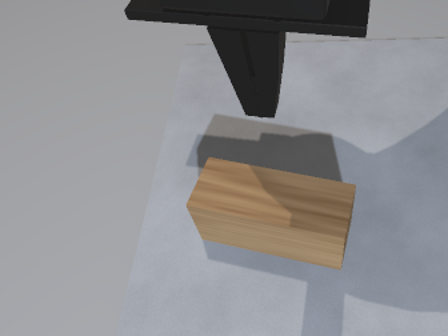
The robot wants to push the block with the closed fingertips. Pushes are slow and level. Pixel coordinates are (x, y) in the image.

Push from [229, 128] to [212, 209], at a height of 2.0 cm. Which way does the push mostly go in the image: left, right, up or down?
down

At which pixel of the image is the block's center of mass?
[274, 213]

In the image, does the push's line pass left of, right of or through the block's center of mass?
Left of it

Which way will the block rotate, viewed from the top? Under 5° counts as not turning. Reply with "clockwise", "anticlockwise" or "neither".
anticlockwise
